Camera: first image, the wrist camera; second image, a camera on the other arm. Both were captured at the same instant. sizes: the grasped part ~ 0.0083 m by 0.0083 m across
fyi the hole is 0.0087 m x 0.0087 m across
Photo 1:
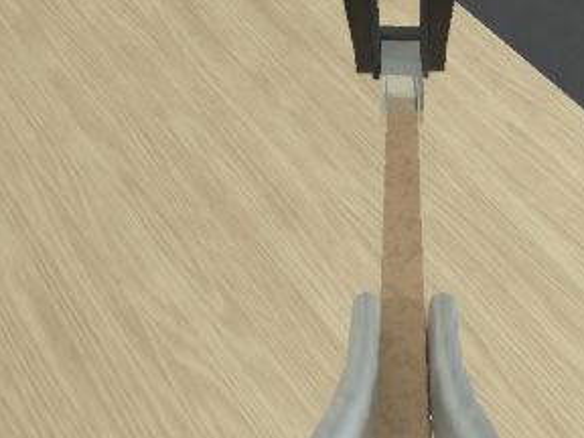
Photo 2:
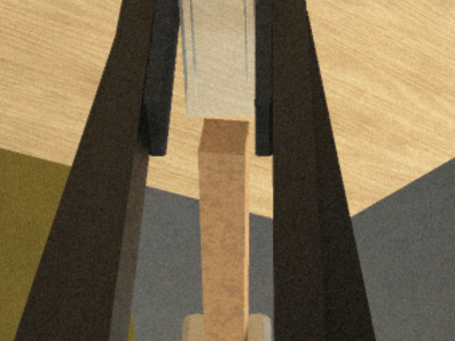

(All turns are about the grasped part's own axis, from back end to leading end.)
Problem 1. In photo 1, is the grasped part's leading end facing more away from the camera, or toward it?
away
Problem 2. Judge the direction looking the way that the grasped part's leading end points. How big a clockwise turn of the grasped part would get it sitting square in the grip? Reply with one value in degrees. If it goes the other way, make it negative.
6.1
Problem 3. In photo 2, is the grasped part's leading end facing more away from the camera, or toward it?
toward
